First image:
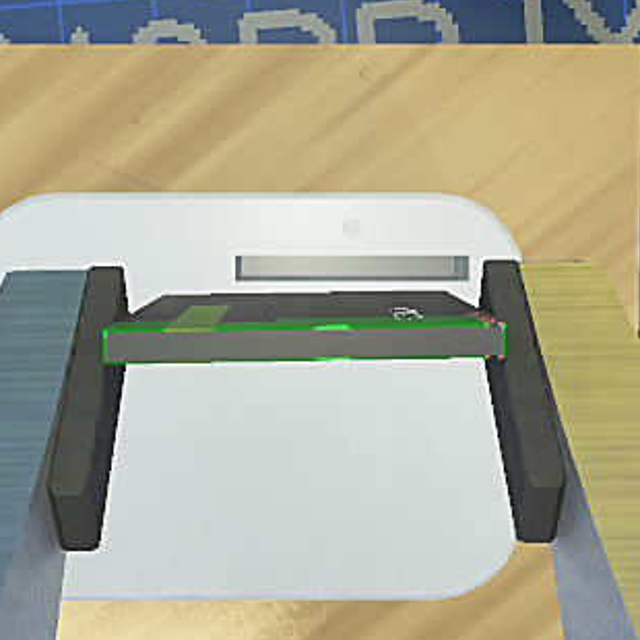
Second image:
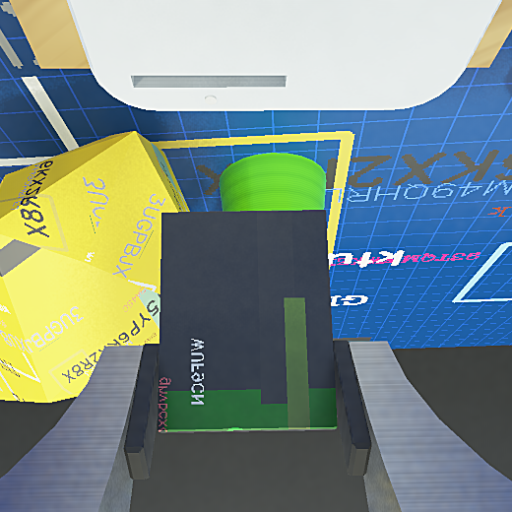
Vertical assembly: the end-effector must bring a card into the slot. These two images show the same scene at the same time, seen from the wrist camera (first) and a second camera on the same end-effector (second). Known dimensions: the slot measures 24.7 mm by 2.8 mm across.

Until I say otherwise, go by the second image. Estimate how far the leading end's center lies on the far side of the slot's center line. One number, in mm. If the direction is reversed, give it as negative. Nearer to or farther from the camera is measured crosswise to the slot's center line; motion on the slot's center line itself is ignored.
-2

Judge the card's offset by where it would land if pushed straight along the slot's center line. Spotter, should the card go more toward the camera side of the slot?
No

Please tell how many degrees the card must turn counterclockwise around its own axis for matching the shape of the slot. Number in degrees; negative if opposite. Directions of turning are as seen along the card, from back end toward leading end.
-1

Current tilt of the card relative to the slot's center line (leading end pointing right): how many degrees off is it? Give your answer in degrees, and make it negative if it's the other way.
0

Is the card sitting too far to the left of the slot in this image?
No
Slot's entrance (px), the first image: x=352, y=268
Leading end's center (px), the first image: x=304, y=304
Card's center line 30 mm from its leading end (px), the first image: x=304, y=340
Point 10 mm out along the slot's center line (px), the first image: x=356, y=273
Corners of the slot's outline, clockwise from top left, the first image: x=235, y=255, x=469, y=255, x=469, y=281, x=235, y=281
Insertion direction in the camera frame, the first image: [-0.01, -0.06, 1.00]
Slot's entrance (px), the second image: x=209, y=81
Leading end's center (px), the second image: x=243, y=213
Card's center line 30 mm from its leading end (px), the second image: x=247, y=416
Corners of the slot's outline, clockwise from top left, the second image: x=130, y=75, x=286, y=75, x=285, y=87, x=133, y=87
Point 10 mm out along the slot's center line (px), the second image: x=209, y=136
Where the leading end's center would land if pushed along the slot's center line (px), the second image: x=241, y=72
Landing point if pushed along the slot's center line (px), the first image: x=303, y=287

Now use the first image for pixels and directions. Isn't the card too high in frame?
No
